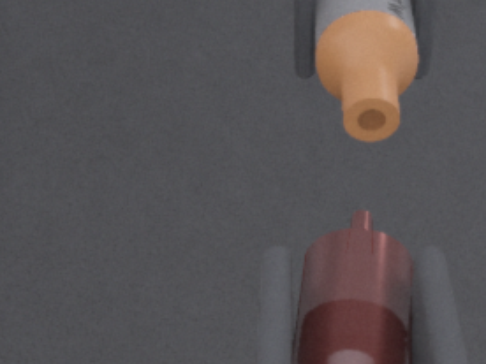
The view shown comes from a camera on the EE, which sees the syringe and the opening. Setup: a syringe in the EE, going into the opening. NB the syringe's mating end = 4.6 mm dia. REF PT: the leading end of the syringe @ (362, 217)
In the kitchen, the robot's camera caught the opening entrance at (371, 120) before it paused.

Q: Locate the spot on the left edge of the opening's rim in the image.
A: (357, 121)
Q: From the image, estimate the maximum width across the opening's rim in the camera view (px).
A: 29 px
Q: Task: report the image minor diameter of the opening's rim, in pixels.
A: 22 px
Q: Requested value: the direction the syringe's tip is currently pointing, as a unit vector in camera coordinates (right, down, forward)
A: [0.09, -0.72, 0.69]
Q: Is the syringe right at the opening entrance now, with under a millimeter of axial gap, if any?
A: no
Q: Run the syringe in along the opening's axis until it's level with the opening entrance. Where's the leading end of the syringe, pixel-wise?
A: (357, 141)
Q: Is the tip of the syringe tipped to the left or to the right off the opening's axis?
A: right
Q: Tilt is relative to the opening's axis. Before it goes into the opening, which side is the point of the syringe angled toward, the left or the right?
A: It's angled toward the right.
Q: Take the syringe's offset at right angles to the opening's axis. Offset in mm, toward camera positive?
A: -5 mm
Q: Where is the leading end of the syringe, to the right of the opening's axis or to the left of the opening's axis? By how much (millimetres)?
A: left, 3 mm
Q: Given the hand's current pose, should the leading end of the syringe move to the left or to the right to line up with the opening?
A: right
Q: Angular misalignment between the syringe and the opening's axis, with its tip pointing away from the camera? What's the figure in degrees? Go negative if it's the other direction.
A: 1.1
